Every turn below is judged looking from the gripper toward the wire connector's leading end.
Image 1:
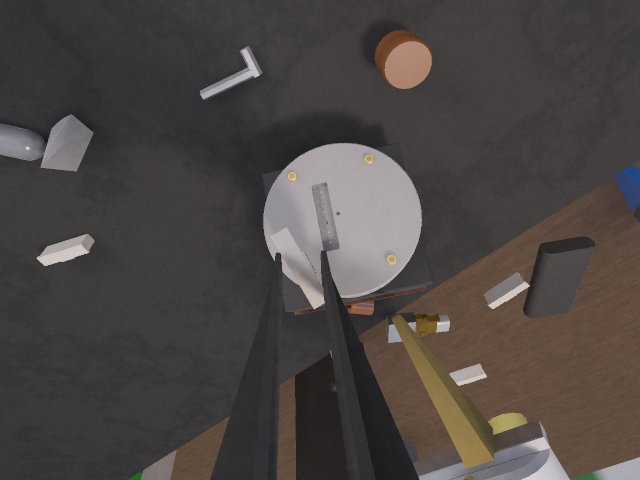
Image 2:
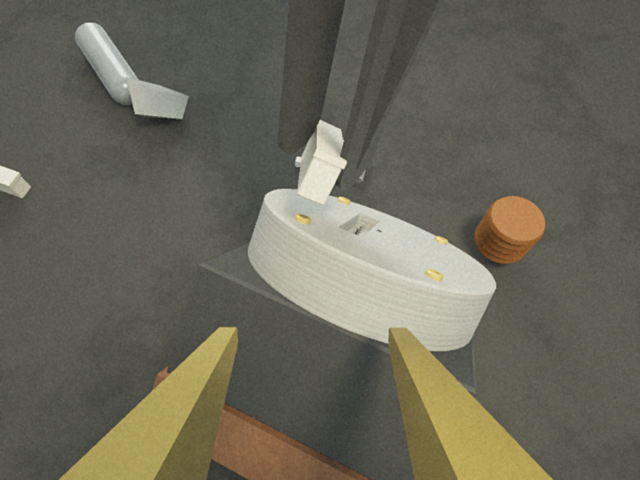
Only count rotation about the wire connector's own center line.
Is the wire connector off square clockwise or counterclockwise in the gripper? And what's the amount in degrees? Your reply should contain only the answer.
28 deg counterclockwise
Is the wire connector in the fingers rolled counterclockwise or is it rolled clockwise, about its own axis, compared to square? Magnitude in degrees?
28 deg counterclockwise
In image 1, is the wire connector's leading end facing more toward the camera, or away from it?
away
